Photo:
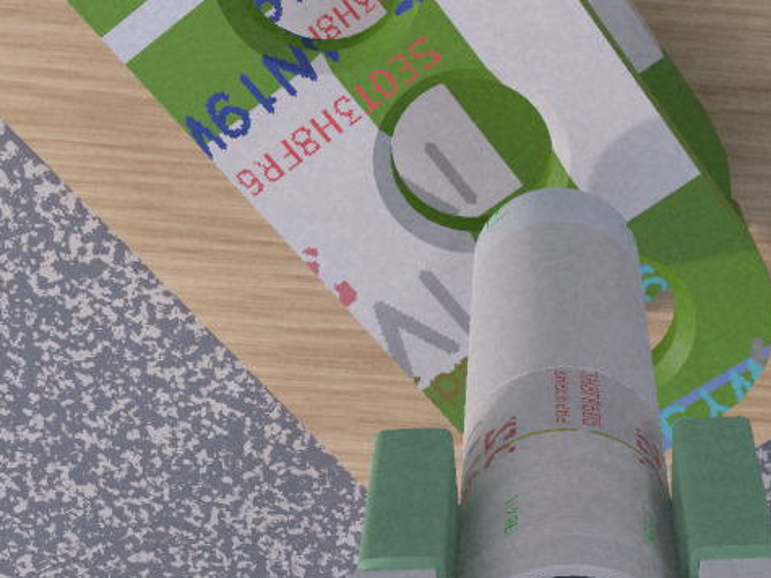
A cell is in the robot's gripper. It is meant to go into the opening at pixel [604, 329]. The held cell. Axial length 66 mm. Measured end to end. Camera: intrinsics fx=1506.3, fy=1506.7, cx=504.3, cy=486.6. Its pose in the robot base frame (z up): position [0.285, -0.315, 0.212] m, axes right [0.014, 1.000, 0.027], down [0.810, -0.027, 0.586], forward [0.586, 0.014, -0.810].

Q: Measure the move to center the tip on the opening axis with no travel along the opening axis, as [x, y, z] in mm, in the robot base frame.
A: [15.1, 6.7, 0.0]
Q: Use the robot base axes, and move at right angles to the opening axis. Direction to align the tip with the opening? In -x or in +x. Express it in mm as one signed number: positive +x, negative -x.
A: 15.1
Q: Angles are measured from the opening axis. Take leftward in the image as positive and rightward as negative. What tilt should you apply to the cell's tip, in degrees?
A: 2°
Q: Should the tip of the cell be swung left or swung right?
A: It should be swung left.
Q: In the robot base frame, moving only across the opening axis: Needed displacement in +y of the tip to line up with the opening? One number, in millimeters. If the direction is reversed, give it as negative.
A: 6.7
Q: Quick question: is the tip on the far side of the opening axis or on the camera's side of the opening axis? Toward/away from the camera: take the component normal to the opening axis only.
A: Camera's side
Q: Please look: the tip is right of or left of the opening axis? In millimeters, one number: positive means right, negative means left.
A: -4.5
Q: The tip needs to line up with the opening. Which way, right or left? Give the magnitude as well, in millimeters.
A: 4.5 mm right
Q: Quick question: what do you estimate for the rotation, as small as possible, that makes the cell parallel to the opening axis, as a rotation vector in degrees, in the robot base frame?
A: [-2, 0, 0]
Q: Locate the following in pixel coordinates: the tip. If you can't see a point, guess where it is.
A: [555, 261]
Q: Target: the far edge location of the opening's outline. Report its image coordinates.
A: [612, 393]
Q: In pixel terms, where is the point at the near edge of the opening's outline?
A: [595, 262]
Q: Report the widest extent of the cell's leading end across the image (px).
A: 164
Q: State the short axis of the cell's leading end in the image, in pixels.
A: 146
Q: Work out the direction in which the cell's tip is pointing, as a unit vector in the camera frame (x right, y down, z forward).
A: [0.01, -0.59, 0.81]
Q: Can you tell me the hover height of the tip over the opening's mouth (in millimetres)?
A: 10.7
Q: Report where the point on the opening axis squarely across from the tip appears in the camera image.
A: [611, 375]
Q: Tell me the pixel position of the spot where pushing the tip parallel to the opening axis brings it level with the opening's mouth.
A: [550, 219]
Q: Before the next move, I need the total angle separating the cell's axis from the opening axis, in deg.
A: 2
